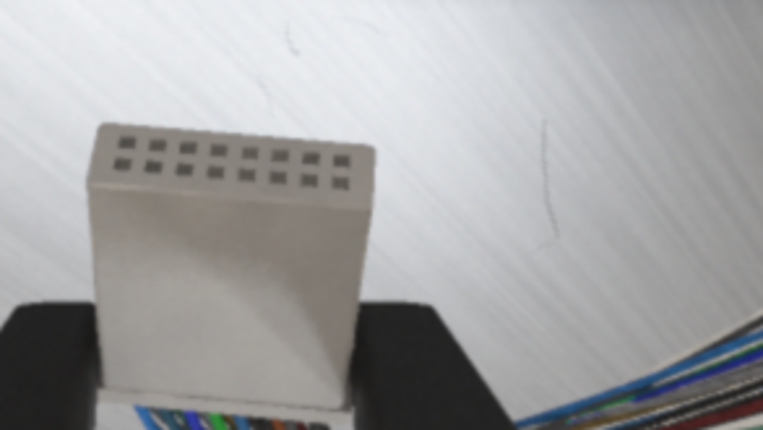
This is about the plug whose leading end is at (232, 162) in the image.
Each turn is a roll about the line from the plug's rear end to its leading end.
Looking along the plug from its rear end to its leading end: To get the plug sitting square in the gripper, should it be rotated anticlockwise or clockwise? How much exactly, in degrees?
5.7° clockwise

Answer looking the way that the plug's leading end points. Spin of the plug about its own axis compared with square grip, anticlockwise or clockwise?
Anticlockwise
